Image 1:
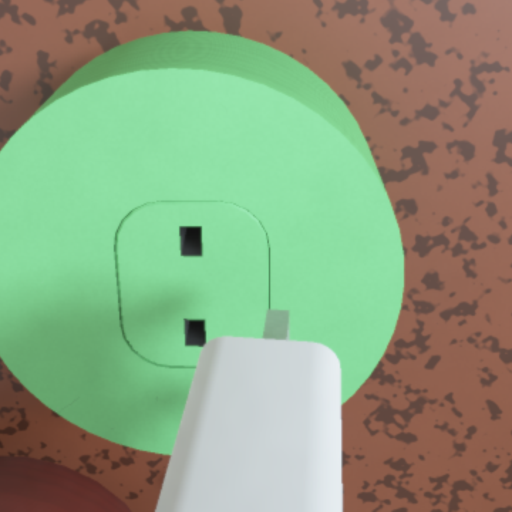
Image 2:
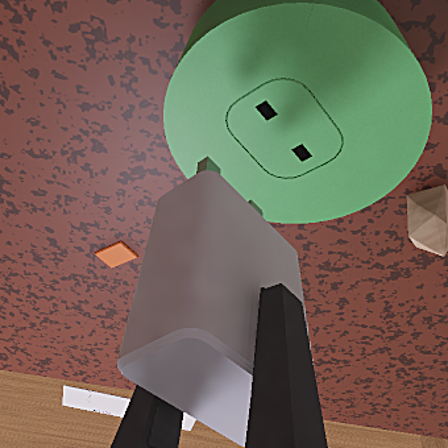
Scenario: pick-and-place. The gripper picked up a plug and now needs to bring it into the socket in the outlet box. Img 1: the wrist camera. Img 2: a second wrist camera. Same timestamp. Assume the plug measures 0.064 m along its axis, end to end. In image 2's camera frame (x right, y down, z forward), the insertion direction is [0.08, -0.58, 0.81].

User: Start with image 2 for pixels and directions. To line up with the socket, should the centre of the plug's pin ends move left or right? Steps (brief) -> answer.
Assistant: Tip at (231, 186), socket at (284, 132)
Gap along the axis ≈ 21.7 mm
Pushed straight in, it lands at (237, 145)
Its miss has a component of 46.6 px left
Scale that way ≈ 2.81 px/mm
Offset = 46.6 / 2.81 = 16.6 mm
Final answer: right

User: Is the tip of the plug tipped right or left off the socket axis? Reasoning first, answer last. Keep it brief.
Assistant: Tip at (231, 186)
50 mm back along its center line: (227, 332)
If it were straight, that would be at (210, 338)
The difference has a component of 16.7 px right
At about 4.48 px/mm, that's 16.7 / 4.48 = 3.7 mm
Its back end leans asin(3.7 / 50) = 4° that way, so its tip points left
Final answer: left

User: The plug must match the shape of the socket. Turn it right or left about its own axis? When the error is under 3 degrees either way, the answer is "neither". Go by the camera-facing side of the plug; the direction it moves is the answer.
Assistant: neither

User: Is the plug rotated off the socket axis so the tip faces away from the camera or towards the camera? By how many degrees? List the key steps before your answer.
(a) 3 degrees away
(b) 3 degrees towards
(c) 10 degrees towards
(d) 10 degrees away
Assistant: Tip at (231, 186)
50 mm back along its center line: (227, 332)
If it were straight, that would be at (210, 338)
The difference has a component of 6.6 px towards the camera
At about 2.4 px/mm, that's 6.6 / 2.4 = 2.8 mm
Its back end leans asin(2.8 / 50) = 3° that way, so its tip points away from the camera
Final answer: a

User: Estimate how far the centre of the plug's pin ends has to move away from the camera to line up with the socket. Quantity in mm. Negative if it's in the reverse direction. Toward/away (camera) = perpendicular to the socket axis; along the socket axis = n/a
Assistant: -7.3

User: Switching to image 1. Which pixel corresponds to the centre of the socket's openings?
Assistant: (193, 288)

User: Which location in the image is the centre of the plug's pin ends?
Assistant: (278, 375)

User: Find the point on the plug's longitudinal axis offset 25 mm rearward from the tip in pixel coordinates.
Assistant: (266, 481)

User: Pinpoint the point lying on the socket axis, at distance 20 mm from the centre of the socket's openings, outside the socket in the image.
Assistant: (183, 346)

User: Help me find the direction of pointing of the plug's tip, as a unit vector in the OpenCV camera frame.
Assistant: [0.15, -0.31, 0.94]

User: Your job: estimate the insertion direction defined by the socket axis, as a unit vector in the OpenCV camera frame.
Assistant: [0.06, -0.32, 0.95]

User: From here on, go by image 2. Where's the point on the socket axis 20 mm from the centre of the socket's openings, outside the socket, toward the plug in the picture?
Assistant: (285, 169)

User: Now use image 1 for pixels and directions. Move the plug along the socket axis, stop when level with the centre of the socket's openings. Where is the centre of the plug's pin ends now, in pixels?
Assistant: (276, 308)
